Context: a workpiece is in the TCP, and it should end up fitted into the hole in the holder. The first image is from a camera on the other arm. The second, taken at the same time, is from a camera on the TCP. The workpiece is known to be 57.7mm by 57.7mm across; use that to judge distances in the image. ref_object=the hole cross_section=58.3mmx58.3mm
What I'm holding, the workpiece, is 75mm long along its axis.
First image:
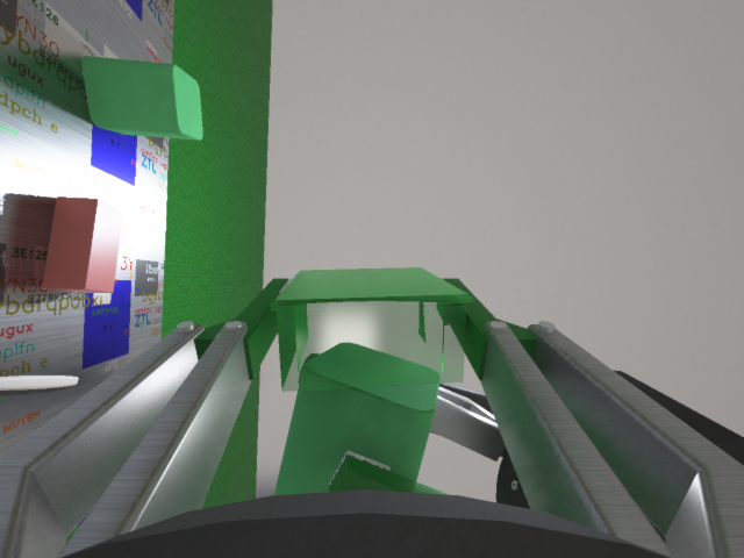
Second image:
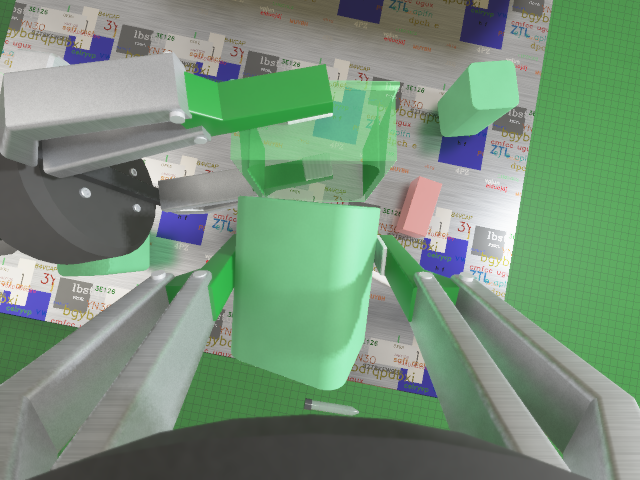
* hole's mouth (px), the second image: (313, 185)
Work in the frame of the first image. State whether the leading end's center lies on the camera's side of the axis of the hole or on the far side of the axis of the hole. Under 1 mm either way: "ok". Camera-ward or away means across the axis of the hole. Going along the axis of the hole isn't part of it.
far side
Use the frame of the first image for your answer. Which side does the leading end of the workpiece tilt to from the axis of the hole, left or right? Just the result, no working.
right
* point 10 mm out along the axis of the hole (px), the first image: (367, 370)
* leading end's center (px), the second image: (315, 202)
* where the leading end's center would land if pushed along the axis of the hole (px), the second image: (315, 182)
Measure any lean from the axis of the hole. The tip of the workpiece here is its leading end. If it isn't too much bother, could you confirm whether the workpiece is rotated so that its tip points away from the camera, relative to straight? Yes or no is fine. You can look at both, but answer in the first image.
Yes
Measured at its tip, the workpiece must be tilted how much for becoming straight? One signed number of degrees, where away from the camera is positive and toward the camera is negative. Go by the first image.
-6°
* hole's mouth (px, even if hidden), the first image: (367, 350)
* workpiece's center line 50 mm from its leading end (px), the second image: (306, 299)
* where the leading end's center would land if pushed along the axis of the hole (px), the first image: (378, 349)
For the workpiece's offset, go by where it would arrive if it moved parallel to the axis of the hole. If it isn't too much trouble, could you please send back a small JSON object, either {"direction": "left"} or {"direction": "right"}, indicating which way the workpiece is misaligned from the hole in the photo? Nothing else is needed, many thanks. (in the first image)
{"direction": "right"}
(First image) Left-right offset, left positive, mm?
-5 mm
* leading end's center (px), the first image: (378, 369)
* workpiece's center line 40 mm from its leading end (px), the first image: (359, 447)
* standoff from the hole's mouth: 10 mm
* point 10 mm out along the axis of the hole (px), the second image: (313, 204)
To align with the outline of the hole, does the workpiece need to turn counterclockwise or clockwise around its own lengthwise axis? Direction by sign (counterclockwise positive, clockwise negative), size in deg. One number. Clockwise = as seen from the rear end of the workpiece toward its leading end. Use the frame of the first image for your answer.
-22
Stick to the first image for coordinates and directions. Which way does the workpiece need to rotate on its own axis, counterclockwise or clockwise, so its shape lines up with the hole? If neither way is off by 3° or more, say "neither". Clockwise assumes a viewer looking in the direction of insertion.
clockwise
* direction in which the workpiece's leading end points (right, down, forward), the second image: [0.09, -0.99, -0.15]
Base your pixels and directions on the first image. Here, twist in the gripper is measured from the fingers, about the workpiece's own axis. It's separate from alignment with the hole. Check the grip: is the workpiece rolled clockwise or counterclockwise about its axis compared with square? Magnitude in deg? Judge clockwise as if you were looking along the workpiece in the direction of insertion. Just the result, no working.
counterclockwise, 22°
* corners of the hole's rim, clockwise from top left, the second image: (242, 163), (385, 164), (360, 200), (266, 200)
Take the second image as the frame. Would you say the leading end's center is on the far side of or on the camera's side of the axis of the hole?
camera's side
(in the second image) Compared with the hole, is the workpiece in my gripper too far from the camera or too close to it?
It's too close to the camera.
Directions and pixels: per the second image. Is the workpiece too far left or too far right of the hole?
right
